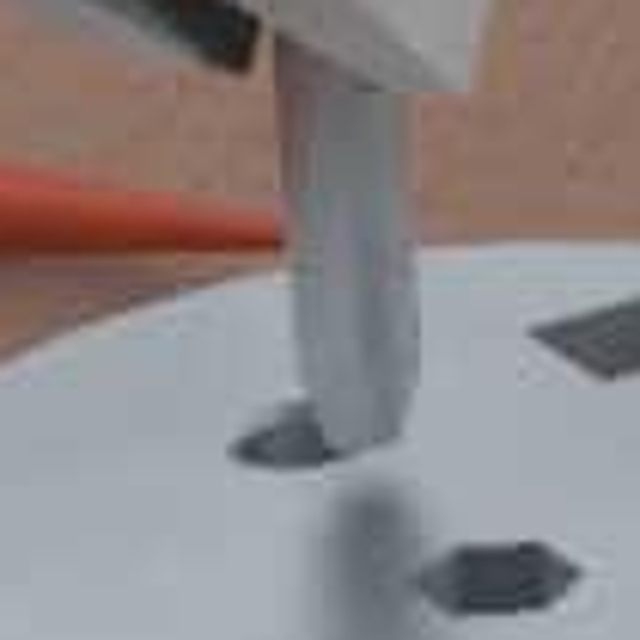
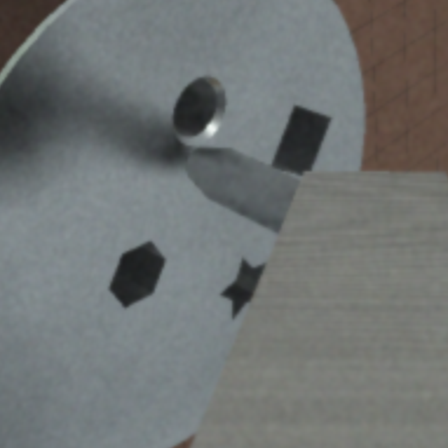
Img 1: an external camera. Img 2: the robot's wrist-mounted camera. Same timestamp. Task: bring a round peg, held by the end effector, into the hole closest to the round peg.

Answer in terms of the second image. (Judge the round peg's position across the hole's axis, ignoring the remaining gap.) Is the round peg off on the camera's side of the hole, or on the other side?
the other side
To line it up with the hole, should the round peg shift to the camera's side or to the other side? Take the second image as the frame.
the camera's side
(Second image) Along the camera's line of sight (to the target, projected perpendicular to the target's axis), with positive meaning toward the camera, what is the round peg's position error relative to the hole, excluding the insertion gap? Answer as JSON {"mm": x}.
{"mm": -2}
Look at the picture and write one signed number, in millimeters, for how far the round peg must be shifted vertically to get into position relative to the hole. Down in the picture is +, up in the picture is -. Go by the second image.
-6 mm
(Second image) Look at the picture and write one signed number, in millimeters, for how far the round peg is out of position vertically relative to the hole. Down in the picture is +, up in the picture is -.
+6 mm
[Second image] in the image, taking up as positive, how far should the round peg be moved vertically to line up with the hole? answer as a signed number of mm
+6 mm
